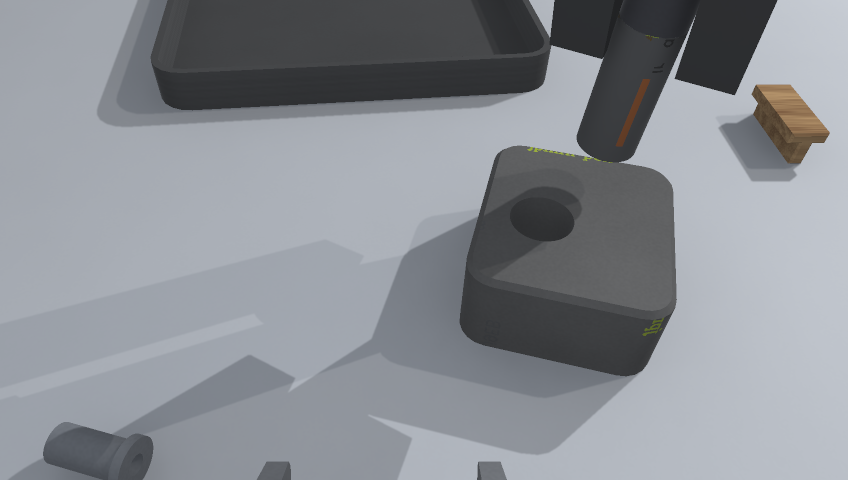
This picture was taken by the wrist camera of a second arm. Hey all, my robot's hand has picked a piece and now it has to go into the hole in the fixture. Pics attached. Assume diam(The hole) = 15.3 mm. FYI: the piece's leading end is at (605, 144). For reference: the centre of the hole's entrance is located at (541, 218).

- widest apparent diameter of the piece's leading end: 61 px
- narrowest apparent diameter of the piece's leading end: 35 px
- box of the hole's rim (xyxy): [509, 197, 574, 241]
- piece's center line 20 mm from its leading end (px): (633, 72)
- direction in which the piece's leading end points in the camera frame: [-0.09, 0.67, 0.74]
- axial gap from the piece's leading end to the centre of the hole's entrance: 0.0113 m
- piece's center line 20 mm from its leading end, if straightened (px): (626, 70)
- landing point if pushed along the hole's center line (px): (594, 180)
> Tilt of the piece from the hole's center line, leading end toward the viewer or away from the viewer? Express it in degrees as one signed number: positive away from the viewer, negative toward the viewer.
1
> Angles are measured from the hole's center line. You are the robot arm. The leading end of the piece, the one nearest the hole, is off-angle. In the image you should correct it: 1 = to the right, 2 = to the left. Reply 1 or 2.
1
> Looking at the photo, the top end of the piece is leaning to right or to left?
right
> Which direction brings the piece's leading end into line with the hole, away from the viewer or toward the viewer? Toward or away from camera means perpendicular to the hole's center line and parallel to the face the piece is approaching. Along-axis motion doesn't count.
toward
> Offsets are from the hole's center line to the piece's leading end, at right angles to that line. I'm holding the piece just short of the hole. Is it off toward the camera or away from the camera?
It's off away from the camera.
